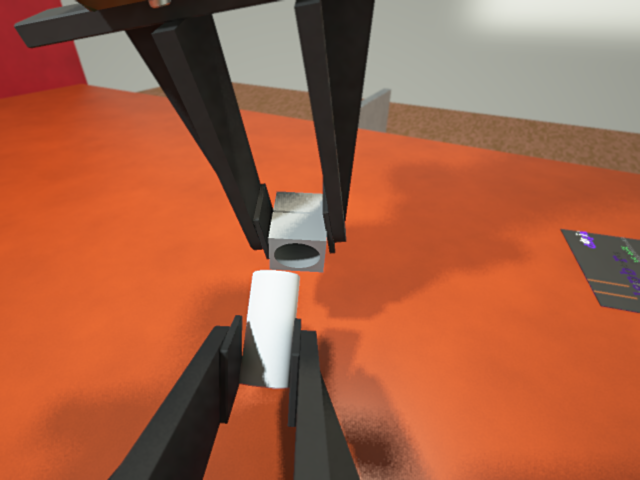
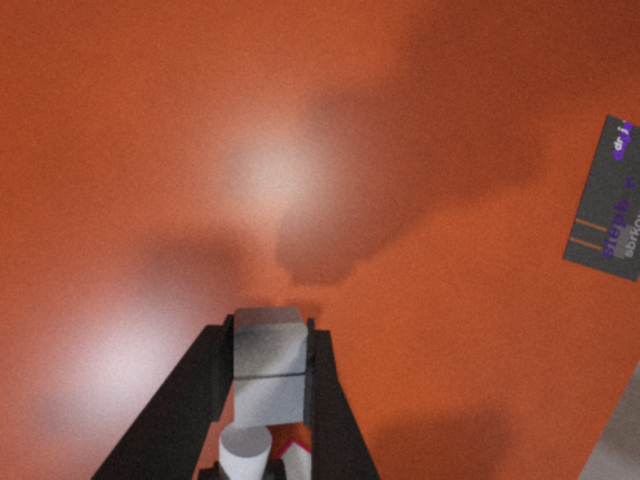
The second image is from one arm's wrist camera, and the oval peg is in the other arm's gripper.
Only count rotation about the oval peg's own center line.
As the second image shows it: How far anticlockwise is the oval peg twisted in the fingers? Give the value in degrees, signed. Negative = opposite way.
-12.3
